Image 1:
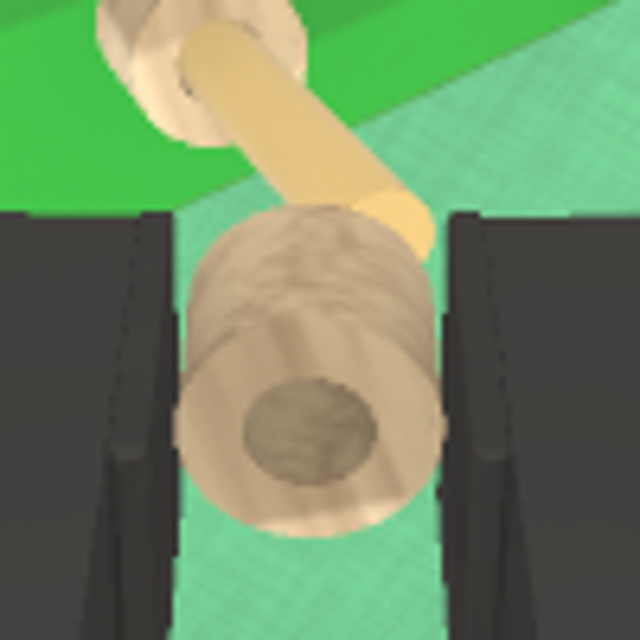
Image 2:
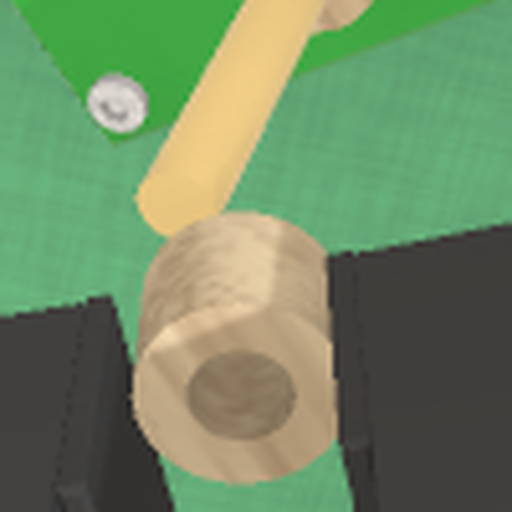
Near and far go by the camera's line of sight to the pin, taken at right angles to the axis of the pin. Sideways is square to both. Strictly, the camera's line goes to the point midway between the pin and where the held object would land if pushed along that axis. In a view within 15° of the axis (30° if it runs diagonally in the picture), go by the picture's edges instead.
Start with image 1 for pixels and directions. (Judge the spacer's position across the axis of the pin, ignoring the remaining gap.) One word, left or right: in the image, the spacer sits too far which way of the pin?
left
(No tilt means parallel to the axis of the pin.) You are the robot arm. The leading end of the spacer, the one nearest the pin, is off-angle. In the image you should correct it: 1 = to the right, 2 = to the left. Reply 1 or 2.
2
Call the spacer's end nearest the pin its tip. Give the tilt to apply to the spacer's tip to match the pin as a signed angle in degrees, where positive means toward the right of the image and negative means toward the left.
-18°
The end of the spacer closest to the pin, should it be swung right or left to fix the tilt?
It should be swung left.
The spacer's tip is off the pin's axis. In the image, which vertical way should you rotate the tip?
Down
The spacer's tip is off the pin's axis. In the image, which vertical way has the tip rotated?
Up
